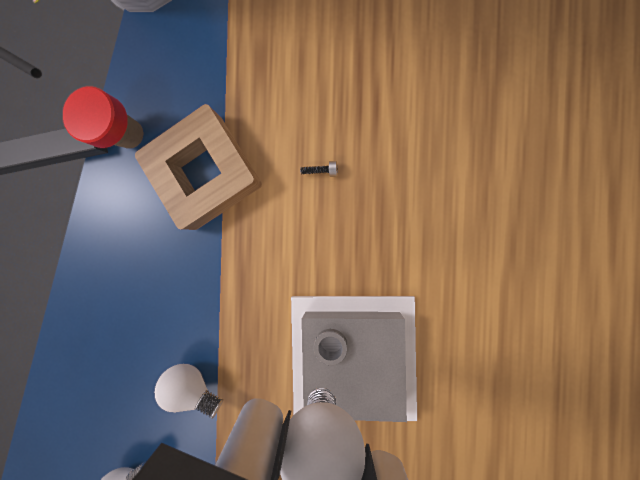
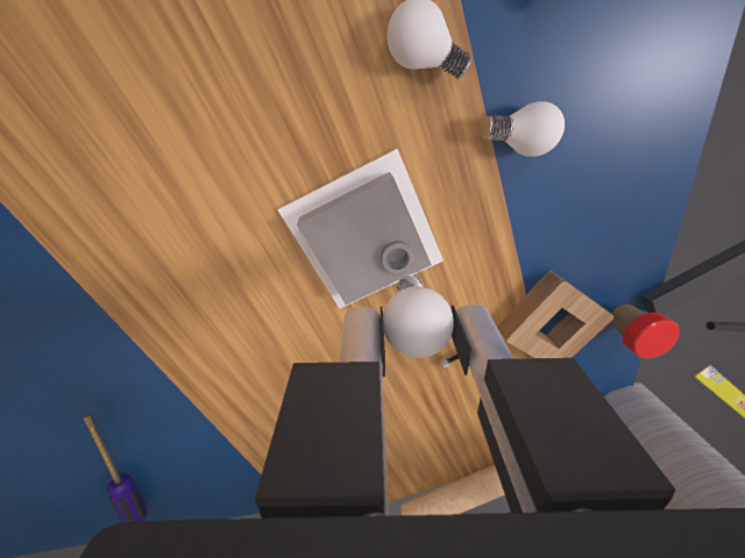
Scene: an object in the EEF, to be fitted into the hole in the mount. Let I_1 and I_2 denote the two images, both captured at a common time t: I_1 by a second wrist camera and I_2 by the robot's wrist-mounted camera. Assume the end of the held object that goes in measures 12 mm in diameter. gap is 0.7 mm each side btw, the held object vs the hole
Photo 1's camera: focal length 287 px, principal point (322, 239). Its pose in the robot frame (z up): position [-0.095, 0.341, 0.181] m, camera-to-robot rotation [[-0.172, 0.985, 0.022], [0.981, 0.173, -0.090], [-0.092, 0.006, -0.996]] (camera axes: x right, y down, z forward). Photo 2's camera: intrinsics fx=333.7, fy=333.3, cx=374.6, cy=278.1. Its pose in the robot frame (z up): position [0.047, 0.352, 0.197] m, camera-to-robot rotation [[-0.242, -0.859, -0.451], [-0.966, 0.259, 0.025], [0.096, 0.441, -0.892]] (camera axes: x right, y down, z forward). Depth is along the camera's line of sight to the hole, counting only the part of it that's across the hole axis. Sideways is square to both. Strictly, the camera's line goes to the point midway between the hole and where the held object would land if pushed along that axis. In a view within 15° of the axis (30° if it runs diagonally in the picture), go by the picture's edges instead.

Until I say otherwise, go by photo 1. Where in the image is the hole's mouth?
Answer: (330, 348)
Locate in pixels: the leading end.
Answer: (321, 401)
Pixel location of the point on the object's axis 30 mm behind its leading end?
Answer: (321, 458)
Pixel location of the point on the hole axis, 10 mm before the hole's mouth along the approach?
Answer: (329, 356)
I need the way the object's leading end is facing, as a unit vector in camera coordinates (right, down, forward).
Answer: [0.00, 0.00, 1.00]
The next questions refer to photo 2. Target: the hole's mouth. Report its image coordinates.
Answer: (397, 259)
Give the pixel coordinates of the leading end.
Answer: (409, 285)
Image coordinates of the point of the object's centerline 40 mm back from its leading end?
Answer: (421, 343)
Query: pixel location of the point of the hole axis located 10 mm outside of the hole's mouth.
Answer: (400, 266)
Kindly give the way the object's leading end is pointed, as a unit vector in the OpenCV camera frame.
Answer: [-0.01, -0.48, 0.88]
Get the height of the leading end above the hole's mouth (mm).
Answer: 42.3 mm
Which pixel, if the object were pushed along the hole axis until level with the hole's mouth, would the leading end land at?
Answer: (395, 251)
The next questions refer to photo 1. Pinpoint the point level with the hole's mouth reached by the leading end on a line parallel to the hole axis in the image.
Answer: (329, 358)
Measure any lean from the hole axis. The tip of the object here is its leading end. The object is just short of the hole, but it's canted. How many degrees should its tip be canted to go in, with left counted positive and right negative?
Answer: -5°
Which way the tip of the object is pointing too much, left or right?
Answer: It points too much to the left.
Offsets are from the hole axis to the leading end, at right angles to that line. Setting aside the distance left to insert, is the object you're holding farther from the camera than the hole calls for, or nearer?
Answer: Farther
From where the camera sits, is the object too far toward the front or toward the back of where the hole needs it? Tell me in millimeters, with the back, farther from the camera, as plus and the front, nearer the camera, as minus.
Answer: +5.3 mm
